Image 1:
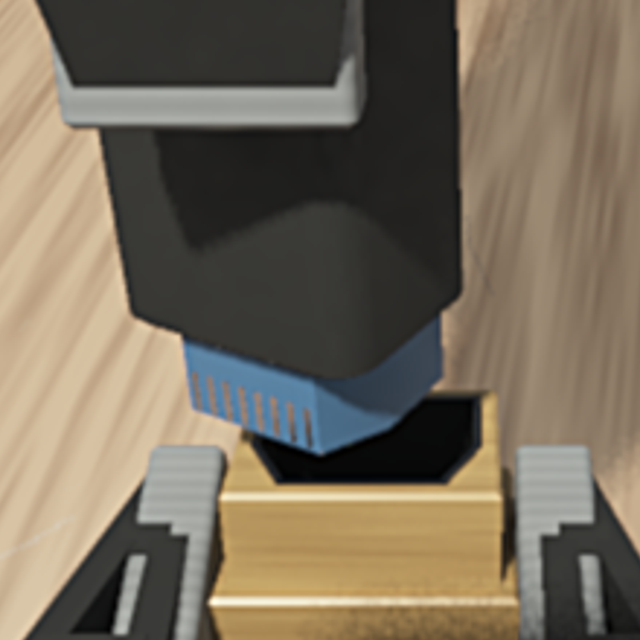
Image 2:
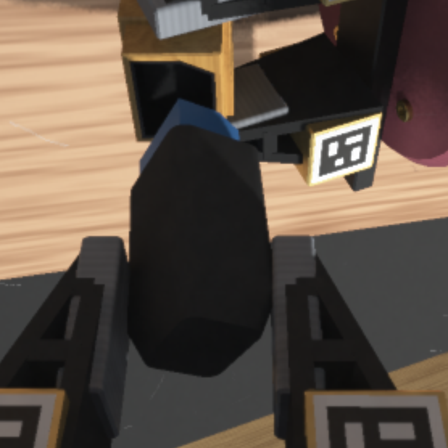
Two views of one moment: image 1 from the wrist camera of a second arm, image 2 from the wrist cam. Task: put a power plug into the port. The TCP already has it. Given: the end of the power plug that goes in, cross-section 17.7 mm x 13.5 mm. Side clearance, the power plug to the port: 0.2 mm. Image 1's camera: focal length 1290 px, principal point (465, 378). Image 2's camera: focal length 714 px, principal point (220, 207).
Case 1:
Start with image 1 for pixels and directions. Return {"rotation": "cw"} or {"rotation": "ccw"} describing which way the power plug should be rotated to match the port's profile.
{"rotation": "ccw"}
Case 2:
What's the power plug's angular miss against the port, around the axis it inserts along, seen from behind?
30 degrees clockwise
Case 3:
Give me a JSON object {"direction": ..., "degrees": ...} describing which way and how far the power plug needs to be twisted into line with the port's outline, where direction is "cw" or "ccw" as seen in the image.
{"direction": "ccw", "degrees": 30}
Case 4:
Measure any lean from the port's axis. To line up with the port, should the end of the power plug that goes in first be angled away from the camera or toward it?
toward
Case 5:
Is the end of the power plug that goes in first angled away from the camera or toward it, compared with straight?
away
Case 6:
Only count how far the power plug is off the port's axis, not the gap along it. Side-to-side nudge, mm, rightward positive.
5 mm
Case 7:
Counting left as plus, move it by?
-5 mm
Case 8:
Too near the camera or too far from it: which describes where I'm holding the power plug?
Too near the camera.
